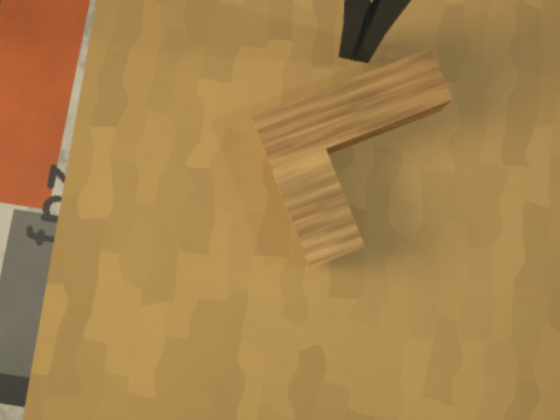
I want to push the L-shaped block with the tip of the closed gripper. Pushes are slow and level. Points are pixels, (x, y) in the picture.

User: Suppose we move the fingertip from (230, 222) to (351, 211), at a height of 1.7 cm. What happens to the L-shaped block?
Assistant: It slides, and turns counterclockwise by about 30° (seen from above).
